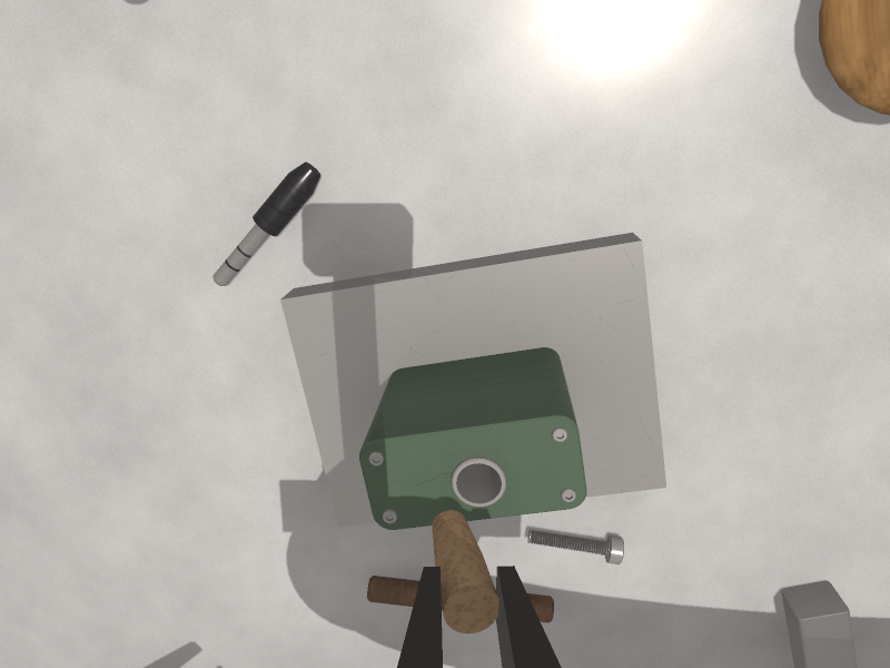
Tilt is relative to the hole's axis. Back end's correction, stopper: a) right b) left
b
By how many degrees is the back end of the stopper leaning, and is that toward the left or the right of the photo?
12.3°, toward the right.
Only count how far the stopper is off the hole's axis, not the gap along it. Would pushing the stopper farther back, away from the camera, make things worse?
Yes
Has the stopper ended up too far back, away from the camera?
Yes
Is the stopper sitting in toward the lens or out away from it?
out
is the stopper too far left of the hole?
yes
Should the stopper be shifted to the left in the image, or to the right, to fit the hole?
It should be shifted to the right.
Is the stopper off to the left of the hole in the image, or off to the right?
It's off to the left.
